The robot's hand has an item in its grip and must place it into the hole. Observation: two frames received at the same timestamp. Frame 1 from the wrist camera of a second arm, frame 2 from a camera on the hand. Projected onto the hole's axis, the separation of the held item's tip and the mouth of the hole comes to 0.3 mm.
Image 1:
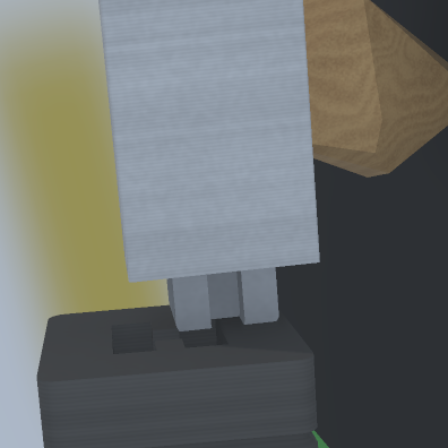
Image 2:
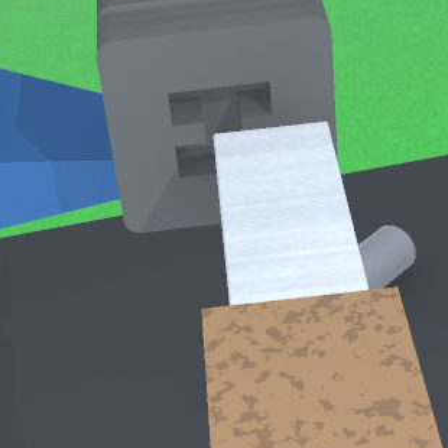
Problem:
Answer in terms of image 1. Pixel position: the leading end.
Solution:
(221, 313)

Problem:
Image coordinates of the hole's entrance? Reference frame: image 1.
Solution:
(166, 334)

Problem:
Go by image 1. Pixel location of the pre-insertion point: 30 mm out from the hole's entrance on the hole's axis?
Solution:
(143, 26)

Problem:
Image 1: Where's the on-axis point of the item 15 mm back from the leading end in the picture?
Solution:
(209, 171)

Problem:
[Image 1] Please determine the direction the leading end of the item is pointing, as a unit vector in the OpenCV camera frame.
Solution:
[0.10, 0.97, 0.20]

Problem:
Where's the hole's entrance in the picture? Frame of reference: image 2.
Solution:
(223, 130)

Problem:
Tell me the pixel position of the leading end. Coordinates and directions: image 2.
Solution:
(272, 173)

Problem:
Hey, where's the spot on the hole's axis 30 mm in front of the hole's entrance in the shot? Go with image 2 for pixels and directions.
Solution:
(249, 305)

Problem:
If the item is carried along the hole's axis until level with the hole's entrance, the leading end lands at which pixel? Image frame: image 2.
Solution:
(271, 171)

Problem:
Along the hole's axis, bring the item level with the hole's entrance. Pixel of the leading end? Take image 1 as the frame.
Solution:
(221, 317)

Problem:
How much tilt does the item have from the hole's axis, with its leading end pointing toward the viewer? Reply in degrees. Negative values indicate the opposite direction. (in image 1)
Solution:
-1

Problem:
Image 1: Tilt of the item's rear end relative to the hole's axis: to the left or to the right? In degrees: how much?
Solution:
1 deg left

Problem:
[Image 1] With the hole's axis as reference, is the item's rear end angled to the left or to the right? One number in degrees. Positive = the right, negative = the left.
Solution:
-1

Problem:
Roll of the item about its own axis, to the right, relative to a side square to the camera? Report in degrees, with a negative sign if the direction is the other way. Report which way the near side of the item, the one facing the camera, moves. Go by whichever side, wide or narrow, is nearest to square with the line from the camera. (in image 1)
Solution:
6

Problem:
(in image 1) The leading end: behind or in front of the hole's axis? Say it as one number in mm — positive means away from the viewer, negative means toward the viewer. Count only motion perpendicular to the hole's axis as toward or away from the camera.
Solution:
5.4

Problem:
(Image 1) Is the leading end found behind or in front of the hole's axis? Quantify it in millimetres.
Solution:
5.4 mm behind
